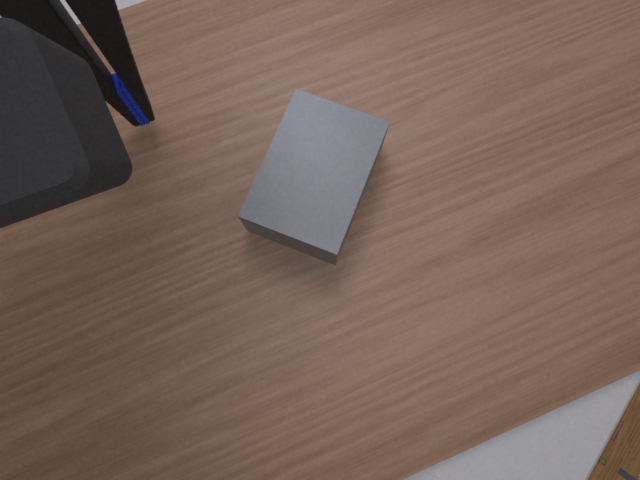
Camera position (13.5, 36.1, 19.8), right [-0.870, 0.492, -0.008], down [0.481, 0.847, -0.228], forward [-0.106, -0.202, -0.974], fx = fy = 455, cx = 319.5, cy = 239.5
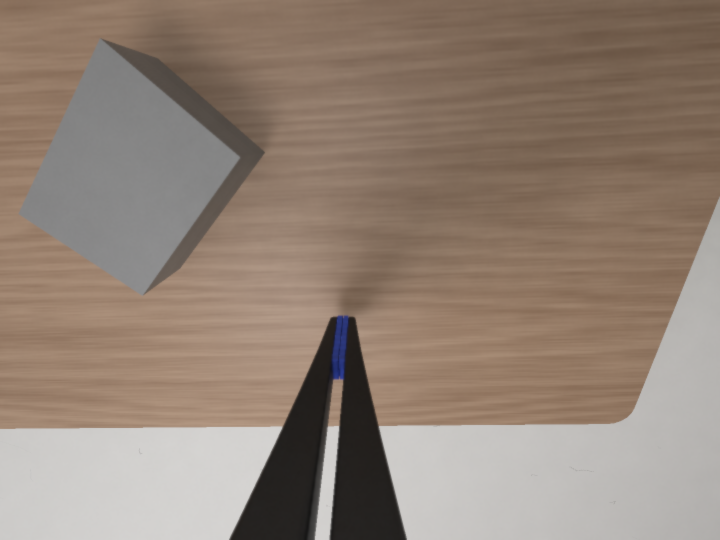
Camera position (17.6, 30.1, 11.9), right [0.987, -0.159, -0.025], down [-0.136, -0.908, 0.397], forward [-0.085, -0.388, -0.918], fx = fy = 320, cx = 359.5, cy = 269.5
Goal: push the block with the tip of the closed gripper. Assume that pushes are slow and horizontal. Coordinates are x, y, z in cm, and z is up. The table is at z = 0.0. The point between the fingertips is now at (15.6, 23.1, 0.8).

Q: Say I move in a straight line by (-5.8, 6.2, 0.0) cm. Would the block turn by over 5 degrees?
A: Yes

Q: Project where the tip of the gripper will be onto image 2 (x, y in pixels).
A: (149, 195)

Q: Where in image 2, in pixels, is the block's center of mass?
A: (149, 181)

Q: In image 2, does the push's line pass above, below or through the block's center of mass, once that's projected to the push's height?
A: Below it

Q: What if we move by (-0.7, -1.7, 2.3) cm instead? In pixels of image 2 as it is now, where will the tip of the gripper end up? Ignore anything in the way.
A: (328, 400)

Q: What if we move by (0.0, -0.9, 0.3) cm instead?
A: (347, 346)

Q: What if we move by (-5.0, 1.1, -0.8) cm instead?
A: (226, 305)
